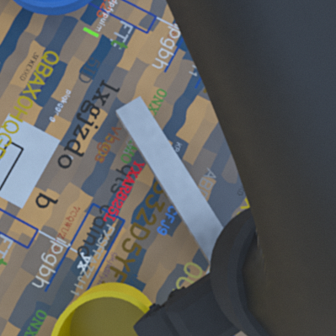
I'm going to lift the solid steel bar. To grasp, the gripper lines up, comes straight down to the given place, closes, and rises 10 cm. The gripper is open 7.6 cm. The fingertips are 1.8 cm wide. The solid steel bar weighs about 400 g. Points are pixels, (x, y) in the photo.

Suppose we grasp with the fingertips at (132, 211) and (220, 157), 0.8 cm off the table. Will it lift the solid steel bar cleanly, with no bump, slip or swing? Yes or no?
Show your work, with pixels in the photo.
Way in: clear.
The fingers overlap it by 1.0 cm from their tips.
Width at the pads: 2.0 cm
Once gripped, the pads press on it head-on.
Weight: about 400 g
Center of mass: (177, 183), 0.0 cm horizontally from the middle of where it's gripped
The pads can hold that.
Answer: Yes
